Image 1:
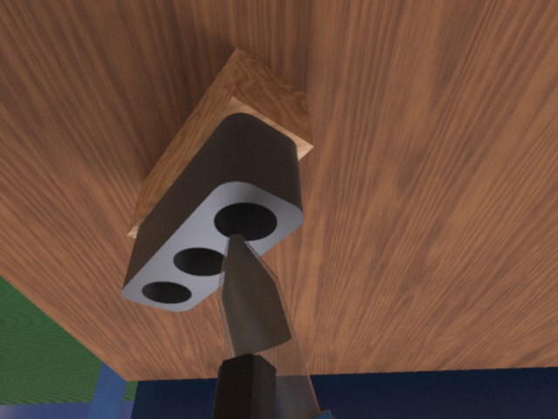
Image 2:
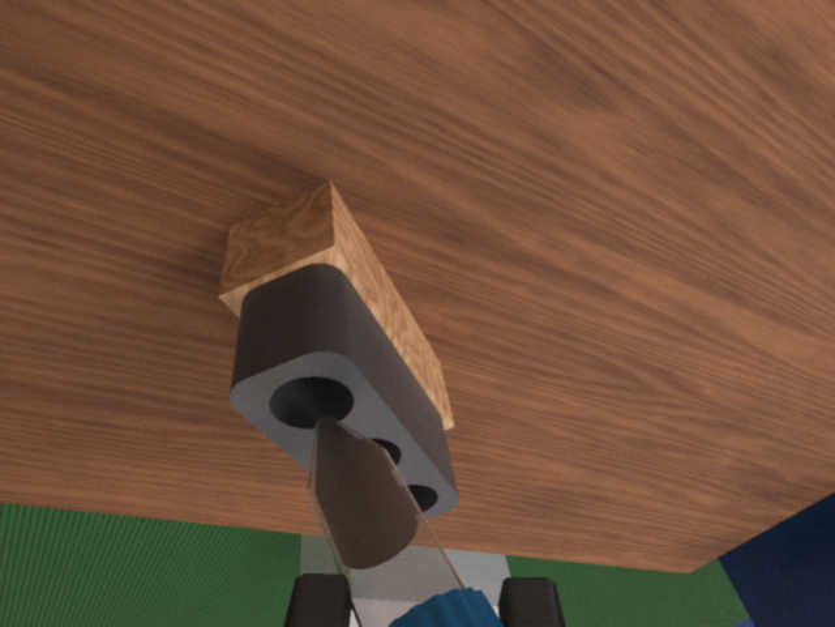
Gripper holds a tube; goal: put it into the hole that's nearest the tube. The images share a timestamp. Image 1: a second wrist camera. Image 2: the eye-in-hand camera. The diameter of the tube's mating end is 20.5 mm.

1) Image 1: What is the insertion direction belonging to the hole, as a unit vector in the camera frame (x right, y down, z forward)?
[-0.03, -0.77, 0.64]

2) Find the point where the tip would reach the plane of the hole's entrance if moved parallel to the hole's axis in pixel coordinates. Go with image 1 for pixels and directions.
(234, 232)

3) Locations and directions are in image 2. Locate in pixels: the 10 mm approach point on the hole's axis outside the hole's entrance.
(312, 437)

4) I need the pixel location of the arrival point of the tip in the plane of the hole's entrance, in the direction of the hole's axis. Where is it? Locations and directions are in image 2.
(324, 417)

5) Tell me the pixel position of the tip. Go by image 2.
(325, 423)

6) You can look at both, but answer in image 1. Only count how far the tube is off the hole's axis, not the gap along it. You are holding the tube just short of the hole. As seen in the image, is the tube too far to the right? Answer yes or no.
No

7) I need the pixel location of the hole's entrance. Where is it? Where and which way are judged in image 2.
(312, 403)

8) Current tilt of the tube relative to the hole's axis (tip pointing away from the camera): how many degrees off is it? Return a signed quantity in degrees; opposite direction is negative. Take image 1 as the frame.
-10

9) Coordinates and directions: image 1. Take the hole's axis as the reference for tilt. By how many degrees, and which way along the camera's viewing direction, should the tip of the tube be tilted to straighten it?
10° away from the camera

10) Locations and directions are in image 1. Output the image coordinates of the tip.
(234, 237)

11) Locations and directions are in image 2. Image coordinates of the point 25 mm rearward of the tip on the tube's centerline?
(360, 497)

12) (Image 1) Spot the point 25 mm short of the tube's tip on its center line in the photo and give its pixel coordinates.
(253, 308)

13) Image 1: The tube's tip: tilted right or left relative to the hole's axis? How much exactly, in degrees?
16° left

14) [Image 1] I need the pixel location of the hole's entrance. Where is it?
(245, 223)

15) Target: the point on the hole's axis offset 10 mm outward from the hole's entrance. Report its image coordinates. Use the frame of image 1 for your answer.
(244, 248)

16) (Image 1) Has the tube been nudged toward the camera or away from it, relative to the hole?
Away from it

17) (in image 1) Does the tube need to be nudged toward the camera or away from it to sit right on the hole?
Toward it

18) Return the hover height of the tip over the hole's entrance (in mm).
1.9
